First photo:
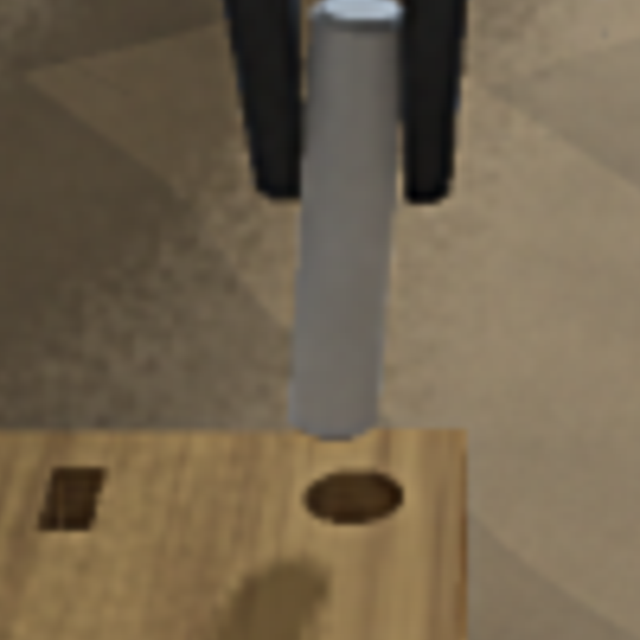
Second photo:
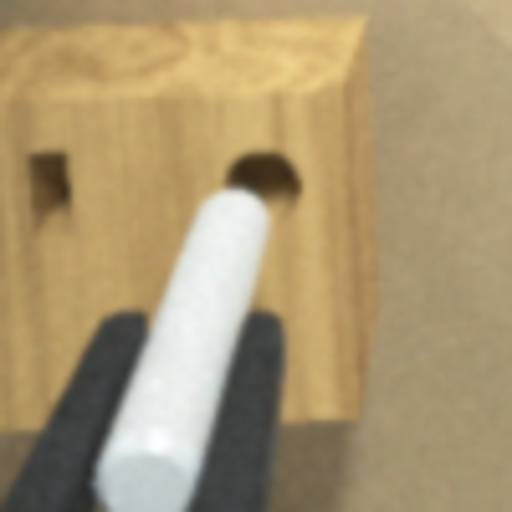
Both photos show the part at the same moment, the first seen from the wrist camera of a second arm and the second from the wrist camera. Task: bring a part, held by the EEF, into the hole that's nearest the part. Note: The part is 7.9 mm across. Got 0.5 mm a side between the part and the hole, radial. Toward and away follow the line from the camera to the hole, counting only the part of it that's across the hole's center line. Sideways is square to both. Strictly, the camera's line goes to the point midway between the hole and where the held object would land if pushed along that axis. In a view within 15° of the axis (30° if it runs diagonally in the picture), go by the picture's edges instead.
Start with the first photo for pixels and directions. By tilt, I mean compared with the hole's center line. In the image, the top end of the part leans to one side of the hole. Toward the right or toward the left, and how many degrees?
Toward the right, 4°

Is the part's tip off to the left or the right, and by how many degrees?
The left, 4°

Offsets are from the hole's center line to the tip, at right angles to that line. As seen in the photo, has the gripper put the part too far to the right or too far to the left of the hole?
It has put it too far to the left.

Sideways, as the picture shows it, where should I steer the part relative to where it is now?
Further right

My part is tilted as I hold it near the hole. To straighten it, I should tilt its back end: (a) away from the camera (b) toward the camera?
b
